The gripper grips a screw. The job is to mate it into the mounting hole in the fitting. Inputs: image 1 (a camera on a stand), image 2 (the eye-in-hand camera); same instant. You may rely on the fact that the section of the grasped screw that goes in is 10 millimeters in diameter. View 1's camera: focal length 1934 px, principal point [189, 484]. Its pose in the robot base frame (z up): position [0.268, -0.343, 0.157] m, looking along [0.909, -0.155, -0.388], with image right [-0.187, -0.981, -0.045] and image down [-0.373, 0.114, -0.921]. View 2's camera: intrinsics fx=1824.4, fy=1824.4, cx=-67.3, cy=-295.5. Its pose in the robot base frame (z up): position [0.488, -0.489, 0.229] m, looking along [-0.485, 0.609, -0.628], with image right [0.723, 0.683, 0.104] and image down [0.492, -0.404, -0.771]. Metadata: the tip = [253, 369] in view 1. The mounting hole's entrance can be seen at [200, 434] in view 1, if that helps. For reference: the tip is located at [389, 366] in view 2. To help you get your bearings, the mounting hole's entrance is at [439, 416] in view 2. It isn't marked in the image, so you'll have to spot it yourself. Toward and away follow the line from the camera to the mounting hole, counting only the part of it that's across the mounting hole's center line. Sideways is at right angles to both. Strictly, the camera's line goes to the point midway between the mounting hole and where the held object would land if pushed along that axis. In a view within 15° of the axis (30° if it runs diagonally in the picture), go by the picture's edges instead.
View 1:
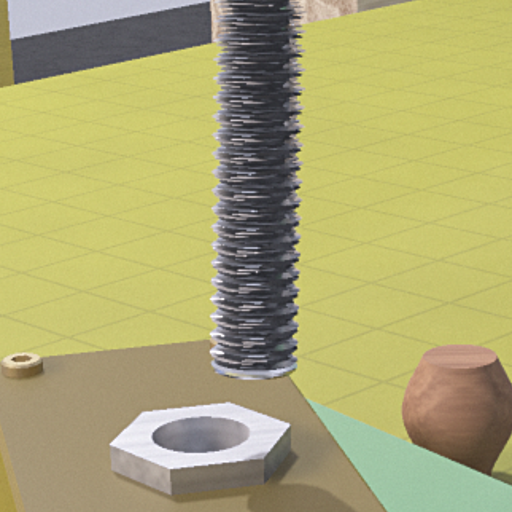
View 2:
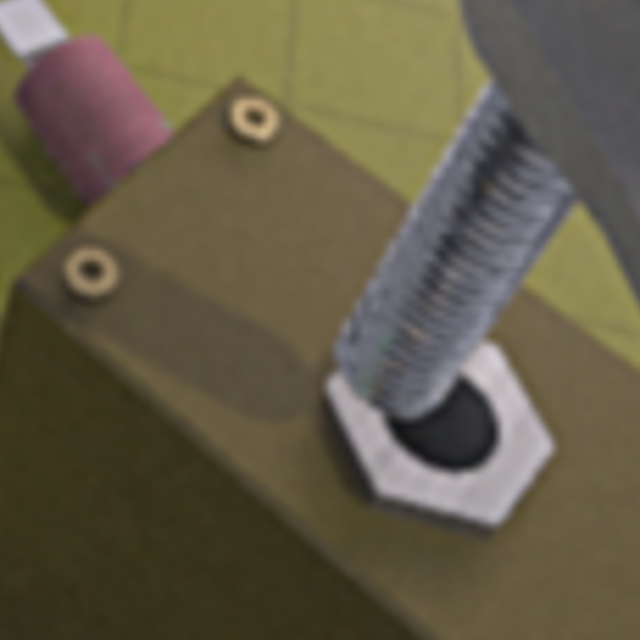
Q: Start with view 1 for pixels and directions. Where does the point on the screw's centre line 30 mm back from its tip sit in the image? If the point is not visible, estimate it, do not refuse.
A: [258, 95]
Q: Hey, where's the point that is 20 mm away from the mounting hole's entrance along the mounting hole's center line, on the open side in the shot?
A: [193, 266]
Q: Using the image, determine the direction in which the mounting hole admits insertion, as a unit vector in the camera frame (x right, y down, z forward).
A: [0.05, 0.92, 0.39]
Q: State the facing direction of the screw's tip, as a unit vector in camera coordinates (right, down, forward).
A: [-0.01, 0.95, 0.31]
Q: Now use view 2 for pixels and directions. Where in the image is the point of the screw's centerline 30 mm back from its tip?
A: [500, 194]
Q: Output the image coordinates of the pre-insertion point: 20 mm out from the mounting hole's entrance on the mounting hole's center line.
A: [503, 294]
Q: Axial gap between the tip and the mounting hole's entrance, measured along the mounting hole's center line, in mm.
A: 8.9 mm
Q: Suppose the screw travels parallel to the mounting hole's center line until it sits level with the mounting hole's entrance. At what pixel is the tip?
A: [364, 418]
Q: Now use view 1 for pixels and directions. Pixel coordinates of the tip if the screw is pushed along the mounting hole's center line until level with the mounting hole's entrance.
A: [256, 444]
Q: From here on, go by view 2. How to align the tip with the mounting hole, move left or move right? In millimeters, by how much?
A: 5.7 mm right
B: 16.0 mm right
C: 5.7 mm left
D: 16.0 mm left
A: A
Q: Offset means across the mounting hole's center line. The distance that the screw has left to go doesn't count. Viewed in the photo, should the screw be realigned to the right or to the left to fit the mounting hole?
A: Right
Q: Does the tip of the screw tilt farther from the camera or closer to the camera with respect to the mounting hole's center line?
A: farther
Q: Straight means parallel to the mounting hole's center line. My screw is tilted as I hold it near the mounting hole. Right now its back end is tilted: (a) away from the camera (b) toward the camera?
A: b
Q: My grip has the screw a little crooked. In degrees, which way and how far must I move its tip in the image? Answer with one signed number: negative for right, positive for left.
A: -4°
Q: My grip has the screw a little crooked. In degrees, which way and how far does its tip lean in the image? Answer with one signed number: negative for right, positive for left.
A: 4°
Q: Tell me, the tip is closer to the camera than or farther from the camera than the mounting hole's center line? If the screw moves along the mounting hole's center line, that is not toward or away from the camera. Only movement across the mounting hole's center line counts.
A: closer
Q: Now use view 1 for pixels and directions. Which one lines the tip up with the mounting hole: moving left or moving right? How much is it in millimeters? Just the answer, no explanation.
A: left, 6.3 mm
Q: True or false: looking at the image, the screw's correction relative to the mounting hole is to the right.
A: False
